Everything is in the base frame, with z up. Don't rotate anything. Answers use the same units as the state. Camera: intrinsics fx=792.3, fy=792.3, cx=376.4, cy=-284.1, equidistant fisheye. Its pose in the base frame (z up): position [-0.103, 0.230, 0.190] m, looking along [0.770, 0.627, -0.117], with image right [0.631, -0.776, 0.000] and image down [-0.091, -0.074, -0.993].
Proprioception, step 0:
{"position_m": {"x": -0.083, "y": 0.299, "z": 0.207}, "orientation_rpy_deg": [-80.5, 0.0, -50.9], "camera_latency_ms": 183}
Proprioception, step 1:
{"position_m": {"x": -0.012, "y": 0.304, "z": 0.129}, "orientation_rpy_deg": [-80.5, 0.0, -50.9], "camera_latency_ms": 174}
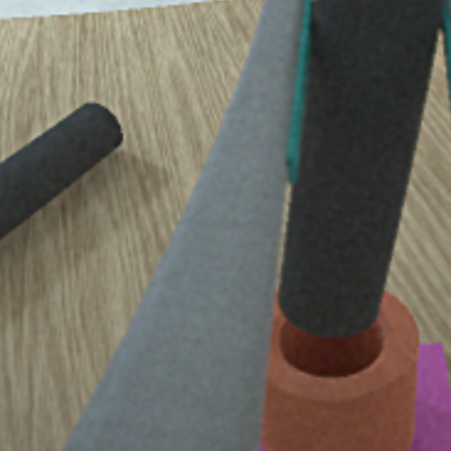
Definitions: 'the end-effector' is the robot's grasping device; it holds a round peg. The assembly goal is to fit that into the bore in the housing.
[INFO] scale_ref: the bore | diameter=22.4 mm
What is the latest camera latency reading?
174 ms
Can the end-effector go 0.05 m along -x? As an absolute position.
{"x": -0.062, "y": 0.304, "z": 0.129}
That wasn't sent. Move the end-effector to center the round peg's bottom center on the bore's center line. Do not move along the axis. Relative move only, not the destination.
{"x": 0.002, "y": 0.001, "z": 0.000}
